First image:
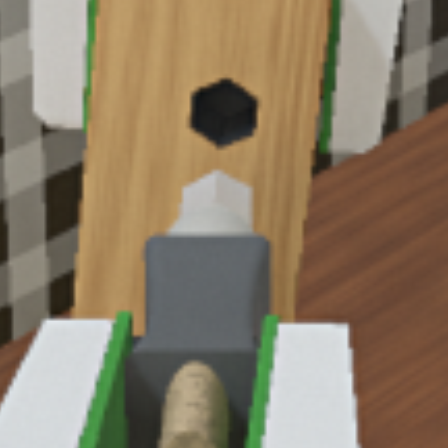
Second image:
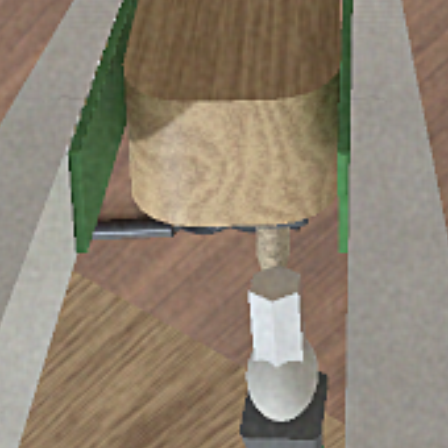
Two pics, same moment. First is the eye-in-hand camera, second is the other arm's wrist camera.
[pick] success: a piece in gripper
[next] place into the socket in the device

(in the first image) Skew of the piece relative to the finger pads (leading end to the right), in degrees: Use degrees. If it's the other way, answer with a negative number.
-2
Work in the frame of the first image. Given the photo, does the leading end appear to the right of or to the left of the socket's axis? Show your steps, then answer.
Leading end at (218, 204), socket at (223, 113)
Gap along the axis ≈ 24.3 mm
Pushed straight in, it lands at (236, 114)
Its miss has a component of 12.8 px to the right
Scale that way ≈ 9.6 px/mm
Offset = 12.8 / 9.6 = 1.3 mm
Answer: Right
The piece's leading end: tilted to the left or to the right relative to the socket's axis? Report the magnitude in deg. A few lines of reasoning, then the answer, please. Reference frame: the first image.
Leading end at (218, 204)
30 mm back along its center line: (203, 350)
If it were straight, that would be at (188, 348)
The difference has a component of 15.4 px to the right
At about 12.35 px/mm, that's 15.4 / 12.35 = 1.2 mm
Its back end leans asin(1.2 / 30) = 2° that way, so its leading end points to the left
Answer: Left, 2 deg
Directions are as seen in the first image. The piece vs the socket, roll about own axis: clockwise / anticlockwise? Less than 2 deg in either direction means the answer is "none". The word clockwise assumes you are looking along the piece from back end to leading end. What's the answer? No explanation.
Anticlockwise
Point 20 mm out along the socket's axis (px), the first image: (207, 186)
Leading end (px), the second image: (275, 282)
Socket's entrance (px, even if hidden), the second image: (260, 121)
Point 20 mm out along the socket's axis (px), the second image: (264, 255)
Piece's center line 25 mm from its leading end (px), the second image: (287, 432)
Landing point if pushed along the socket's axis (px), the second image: (271, 121)
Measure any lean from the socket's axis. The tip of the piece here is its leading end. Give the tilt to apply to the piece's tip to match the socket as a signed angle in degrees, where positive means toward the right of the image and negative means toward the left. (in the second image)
+2°
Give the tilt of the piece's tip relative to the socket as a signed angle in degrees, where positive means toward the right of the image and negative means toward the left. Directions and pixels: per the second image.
-2°
